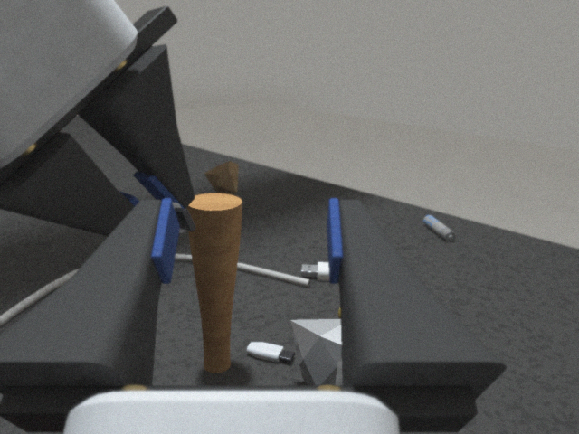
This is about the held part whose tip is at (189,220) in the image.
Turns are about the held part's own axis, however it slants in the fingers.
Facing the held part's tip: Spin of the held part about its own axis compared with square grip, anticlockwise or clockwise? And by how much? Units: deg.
19 degrees clockwise
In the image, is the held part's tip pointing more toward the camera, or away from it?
Toward
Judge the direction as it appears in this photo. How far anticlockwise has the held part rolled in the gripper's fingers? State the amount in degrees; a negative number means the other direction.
-19
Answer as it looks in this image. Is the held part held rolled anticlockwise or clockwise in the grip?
Clockwise
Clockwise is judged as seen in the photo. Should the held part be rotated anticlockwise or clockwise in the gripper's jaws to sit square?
Anticlockwise
